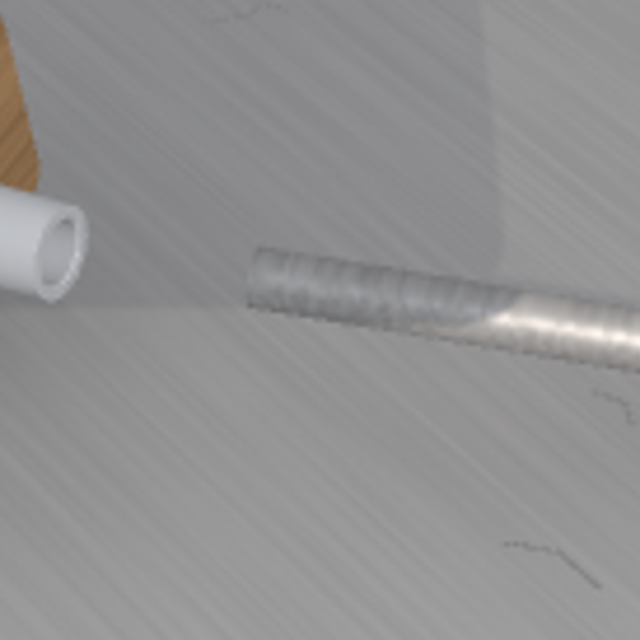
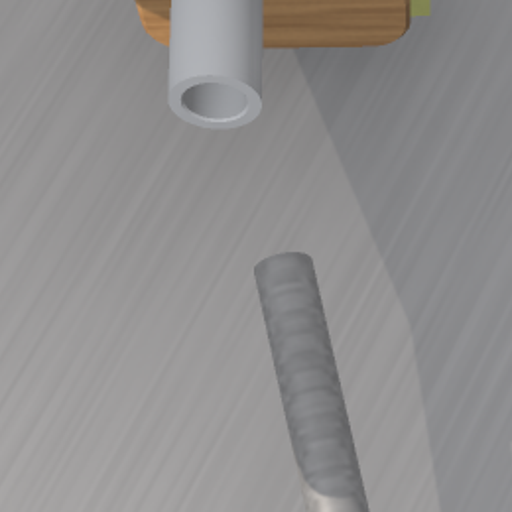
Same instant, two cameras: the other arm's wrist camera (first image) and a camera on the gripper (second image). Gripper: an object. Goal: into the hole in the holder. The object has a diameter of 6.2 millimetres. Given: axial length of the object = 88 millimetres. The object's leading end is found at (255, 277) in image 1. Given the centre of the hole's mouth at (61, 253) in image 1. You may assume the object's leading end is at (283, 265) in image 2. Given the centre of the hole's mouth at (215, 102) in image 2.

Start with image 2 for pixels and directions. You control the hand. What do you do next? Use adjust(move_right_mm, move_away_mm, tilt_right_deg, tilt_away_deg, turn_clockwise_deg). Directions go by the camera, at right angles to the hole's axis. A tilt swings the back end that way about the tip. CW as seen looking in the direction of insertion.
adjust(-7.2, -2.8, -12, -3, 0)
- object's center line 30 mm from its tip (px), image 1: (555, 326)
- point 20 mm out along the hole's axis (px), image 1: (242, 304)
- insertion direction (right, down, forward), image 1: [-0.92, -0.25, 0.31]
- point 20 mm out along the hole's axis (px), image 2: (211, 275)
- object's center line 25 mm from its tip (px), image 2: (333, 492)
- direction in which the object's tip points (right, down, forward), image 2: [-0.23, -0.95, 0.21]
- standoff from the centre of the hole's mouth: 17 mm
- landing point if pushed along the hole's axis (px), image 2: (283, 121)
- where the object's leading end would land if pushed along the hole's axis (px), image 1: (102, 234)

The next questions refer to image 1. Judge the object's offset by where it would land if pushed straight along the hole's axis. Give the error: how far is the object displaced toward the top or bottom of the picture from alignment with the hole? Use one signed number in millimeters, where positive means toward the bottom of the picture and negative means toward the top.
-3 mm

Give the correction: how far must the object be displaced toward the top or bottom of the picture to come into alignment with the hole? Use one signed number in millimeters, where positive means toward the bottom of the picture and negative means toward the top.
+3 mm

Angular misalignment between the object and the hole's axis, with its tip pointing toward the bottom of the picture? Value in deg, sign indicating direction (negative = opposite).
6

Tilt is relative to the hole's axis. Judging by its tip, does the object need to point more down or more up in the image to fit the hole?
up
